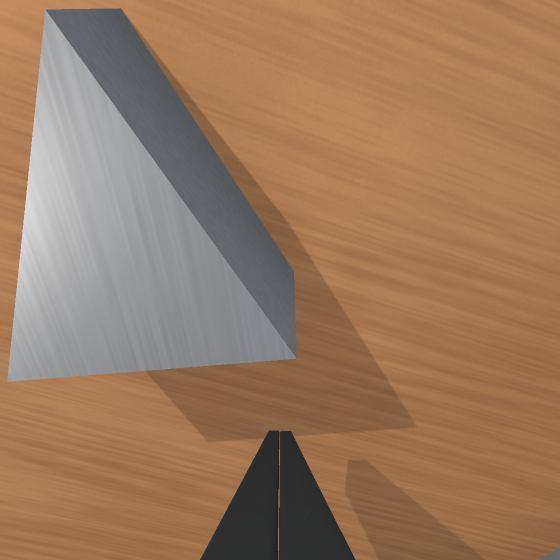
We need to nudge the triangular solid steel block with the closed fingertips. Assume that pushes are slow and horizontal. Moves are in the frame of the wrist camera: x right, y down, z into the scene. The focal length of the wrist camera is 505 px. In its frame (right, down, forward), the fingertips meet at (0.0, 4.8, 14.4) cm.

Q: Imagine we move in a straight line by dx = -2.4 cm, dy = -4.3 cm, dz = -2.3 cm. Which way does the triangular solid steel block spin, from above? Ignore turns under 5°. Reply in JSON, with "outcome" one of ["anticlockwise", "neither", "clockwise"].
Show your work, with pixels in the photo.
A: The push goes from (279, 448) to (177, 299).
In the photo, it goes mostly up.
The center of mass is at (147, 235). Projected to the push's height, it's at (141, 245).
The push's line passes through the center of mass.
Pushing up, through the center of mass, slides it with almost no turn.
Answer: {"outcome": "neither"}

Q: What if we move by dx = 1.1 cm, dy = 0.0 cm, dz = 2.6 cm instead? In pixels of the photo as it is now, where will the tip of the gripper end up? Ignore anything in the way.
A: (312, 422)

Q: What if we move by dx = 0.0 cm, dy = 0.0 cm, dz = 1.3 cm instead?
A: (279, 434)

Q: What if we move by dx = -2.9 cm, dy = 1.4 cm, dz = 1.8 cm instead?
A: (190, 471)

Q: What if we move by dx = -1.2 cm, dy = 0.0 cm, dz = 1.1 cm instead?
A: (239, 436)

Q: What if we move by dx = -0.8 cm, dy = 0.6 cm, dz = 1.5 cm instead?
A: (255, 452)

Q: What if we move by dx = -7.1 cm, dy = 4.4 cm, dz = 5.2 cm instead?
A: (96, 517)
